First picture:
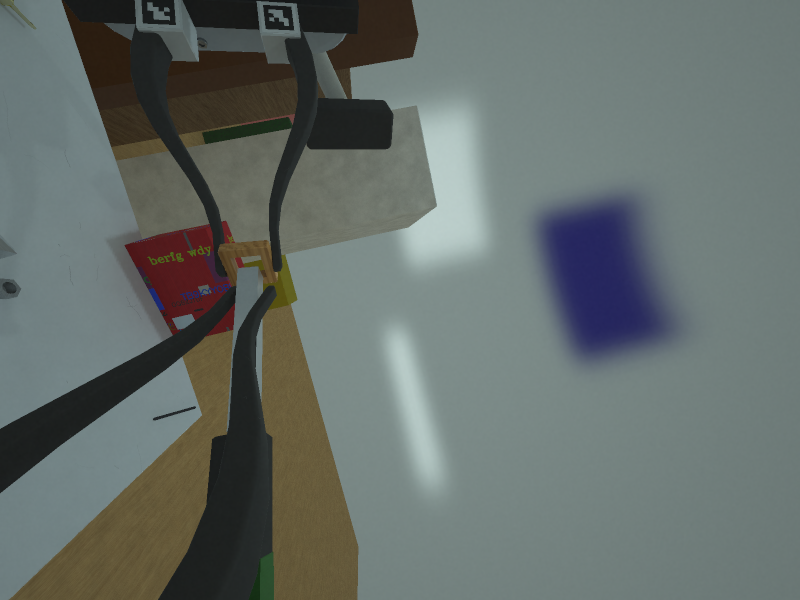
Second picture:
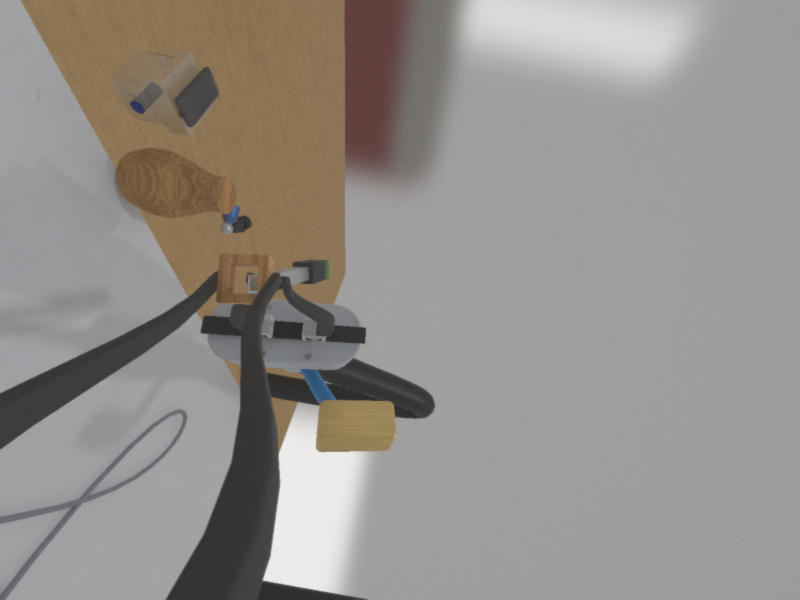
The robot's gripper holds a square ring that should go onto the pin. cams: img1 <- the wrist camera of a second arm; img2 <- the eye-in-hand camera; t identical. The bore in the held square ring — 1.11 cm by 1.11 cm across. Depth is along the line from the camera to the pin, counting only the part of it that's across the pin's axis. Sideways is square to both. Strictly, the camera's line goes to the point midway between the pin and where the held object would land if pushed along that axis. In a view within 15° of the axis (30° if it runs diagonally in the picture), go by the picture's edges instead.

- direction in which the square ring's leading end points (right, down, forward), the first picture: [0.24, 0.68, -0.70]
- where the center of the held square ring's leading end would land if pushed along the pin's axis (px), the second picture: (252, 279)
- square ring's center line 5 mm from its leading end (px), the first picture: (250, 260)
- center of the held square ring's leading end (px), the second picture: (249, 280)
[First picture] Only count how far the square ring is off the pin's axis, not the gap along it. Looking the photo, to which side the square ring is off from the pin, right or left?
Left
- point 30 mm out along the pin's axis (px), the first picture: (252, 218)
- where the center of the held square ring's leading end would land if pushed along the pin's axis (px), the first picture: (249, 274)
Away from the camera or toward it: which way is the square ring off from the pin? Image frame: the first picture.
away
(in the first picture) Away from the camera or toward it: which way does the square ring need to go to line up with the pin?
toward
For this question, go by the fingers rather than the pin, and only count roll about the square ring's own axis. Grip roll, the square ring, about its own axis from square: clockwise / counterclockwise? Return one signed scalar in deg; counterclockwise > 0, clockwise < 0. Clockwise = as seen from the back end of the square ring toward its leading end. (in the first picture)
-0.1
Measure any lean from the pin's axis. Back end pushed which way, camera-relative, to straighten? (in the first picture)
Toward the camera.
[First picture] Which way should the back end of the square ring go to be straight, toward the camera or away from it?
Toward the camera, by 13.6°.
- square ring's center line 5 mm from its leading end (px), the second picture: (242, 278)
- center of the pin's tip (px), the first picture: (250, 270)
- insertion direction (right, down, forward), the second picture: [-0.01, -0.16, 0.99]
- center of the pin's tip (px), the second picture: (256, 284)
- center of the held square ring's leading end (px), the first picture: (249, 268)
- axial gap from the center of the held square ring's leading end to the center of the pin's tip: 3.2 mm
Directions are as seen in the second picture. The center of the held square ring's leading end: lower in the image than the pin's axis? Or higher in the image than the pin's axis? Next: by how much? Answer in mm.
higher, 2.1 mm
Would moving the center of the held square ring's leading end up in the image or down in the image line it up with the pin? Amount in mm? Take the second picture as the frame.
down, 2.1 mm
